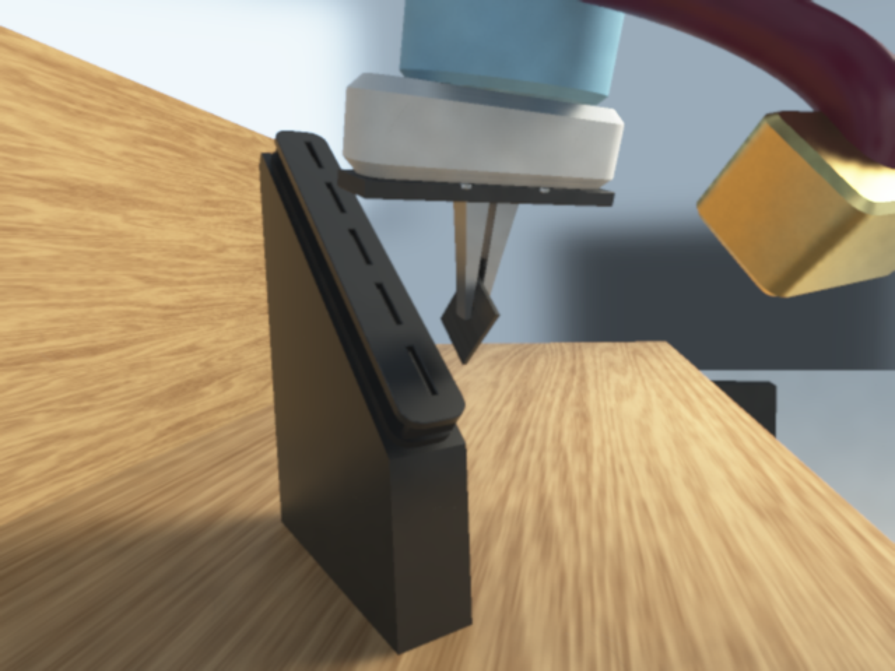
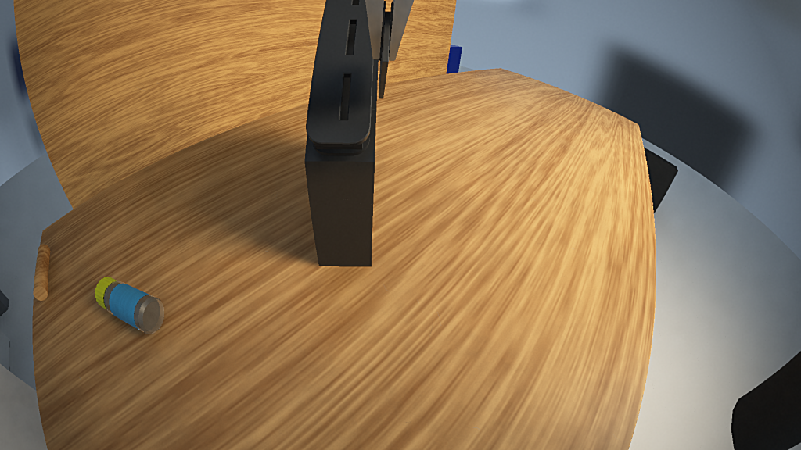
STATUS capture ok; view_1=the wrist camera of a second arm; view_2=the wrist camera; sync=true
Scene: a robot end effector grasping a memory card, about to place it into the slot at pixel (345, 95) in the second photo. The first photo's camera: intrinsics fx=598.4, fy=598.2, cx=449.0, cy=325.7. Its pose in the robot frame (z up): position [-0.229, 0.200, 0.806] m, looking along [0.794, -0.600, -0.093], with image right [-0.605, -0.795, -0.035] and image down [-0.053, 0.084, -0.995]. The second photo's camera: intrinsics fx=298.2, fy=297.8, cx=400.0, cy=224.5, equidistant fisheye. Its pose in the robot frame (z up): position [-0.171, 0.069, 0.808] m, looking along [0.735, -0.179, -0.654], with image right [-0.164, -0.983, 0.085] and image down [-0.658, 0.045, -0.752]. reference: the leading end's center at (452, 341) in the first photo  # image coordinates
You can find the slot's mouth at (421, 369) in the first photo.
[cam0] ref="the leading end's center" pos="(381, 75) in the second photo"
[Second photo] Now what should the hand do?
Tilt the memory card's back end 4.8° away from the camera, pivoting on its leading end. Shift the memory card 16.5 mm left and 7.1 mm toward the camera. Then guide it straight in.
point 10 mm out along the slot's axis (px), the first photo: (429, 352)
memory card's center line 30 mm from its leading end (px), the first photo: (482, 293)
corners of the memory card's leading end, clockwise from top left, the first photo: (439, 318), (444, 318), (466, 364), (462, 365)
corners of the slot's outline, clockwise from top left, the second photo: (343, 73), (350, 73), (347, 119), (339, 119)
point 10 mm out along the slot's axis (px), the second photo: (344, 84)
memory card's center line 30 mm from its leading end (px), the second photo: (386, 37)
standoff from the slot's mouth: 5.6 mm
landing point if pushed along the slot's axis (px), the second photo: (381, 82)
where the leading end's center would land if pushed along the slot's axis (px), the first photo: (448, 350)

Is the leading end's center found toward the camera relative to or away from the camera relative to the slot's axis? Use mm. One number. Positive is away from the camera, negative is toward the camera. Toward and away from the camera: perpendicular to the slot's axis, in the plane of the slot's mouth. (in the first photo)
16.9

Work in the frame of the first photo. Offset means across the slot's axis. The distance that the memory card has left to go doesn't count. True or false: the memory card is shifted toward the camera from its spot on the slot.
False
